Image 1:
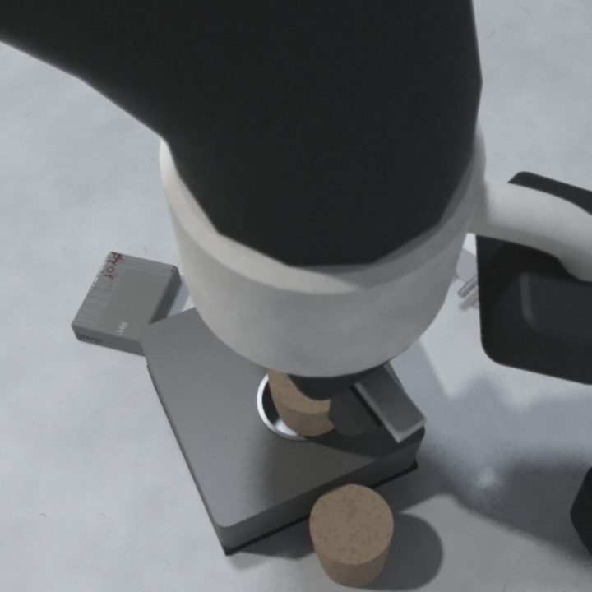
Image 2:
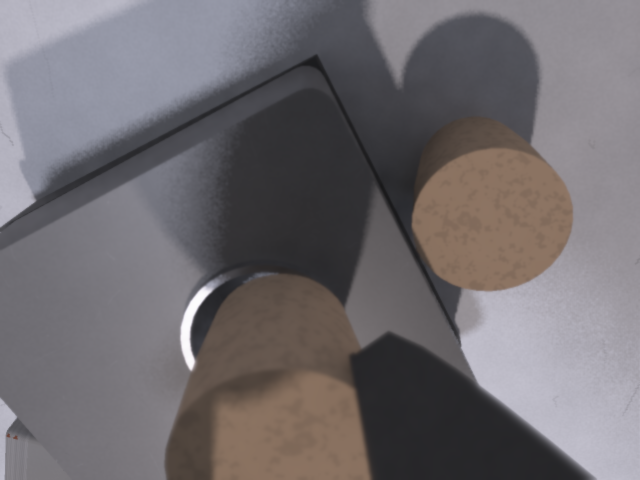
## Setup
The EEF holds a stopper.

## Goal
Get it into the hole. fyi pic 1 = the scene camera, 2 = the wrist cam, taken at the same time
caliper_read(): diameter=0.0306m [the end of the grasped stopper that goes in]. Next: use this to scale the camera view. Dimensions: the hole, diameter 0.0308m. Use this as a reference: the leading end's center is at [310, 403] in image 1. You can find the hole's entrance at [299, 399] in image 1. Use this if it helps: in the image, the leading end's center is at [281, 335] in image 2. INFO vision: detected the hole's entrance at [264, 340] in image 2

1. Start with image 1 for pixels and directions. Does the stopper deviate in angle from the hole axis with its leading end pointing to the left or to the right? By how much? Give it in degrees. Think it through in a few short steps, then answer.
Leading end at [310, 403]
10 mm back along its center line: [311, 394]
If it were straight, that would be at [311, 394]
The difference has a component of 0.2 px to the left
At about 2.6 px/mm, that's 0.2 / 2.6 = 0.1 mm
Its back end leans asin(0.1 / 10) = 1° that way, so its leading end points to the right
Answer: 1 degree right

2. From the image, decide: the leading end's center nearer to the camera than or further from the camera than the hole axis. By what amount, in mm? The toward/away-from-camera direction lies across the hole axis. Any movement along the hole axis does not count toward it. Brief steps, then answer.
Image 1: leading end at [310, 403], hole at [299, 399]
Image 2: leading end at [281, 335], hole at [264, 340]
Let g be the gap along the axis, d the offset away from image 1's camera, and s the offset to the right in image 1
s ≈ 4.5 mm
In image 1 it looks -1.4 mm out along the axis: 0.35 g + 0.94 d - 0.02 s = -1.4
In image 2 it looks -1.1 mm out along the axis: 0.52 g + 0.08 d - 0.85 s = -1.1
Solving: g = 5.8 mm, d = -3.5 mm
Answer: 3.5 mm nearer

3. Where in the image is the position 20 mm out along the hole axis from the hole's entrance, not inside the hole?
[300, 380]

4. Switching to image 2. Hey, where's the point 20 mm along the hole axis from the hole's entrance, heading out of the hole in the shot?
[259, 400]

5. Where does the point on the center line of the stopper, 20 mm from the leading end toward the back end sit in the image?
[281, 399]

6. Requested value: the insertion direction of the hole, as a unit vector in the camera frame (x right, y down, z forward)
[-0.04, -0.36, 0.93]

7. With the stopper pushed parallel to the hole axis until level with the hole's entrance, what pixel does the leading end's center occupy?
[282, 320]

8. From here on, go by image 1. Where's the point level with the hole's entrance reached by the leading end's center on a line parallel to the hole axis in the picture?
[310, 408]

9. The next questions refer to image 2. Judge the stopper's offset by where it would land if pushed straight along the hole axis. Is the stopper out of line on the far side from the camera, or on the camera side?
On the camera side, 4.7 mm.

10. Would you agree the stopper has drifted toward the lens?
Yes
